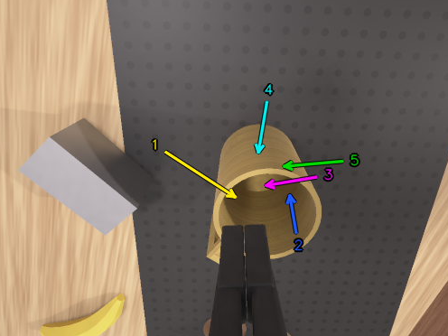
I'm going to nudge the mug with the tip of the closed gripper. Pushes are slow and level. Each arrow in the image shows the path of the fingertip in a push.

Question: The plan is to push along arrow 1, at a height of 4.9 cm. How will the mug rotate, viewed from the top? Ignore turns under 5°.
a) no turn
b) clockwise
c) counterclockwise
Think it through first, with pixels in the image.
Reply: The push goes from (165, 152) to (234, 196).
In the image, it goes mostly right.
The center of mass is at (256, 185). Projected to the push's height, it's at (257, 192).
The push's line passes below the center of mass.
Pushing right, below the center of mass, turns it counterclockwise.
Answer: c
